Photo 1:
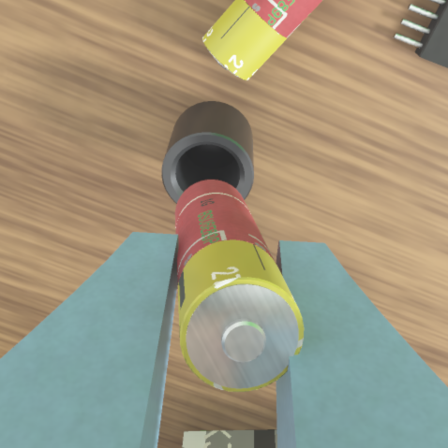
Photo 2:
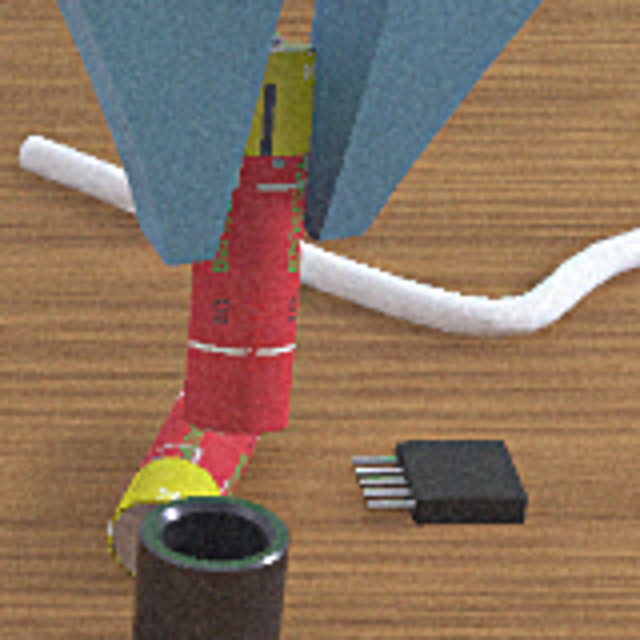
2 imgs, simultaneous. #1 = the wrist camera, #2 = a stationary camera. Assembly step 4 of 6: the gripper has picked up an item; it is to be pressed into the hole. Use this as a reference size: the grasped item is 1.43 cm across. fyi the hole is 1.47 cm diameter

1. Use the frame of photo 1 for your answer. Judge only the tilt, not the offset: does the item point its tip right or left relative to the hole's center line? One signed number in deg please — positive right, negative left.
-6
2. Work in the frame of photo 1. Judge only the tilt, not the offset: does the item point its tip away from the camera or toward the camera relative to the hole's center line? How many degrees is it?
Away, 14 degrees
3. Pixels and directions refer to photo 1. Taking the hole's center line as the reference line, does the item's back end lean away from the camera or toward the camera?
Toward
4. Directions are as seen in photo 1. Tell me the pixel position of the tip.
(210, 214)
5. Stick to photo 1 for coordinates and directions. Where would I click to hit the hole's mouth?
(207, 176)
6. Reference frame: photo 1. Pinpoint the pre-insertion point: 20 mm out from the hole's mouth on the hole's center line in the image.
(201, 221)
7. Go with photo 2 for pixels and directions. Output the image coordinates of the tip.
(235, 423)
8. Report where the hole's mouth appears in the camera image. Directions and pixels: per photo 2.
(214, 530)
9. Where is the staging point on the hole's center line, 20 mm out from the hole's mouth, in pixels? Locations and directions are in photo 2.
(224, 401)
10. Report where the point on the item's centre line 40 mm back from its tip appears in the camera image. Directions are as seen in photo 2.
(257, 123)
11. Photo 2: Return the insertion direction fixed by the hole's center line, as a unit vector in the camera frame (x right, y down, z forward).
[0.00, 0.80, 0.60]
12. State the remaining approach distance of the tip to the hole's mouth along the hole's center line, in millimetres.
16.5 mm
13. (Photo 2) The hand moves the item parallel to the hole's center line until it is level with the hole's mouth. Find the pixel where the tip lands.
(226, 529)
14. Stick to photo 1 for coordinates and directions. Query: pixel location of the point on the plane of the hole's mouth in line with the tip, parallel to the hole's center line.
(214, 177)
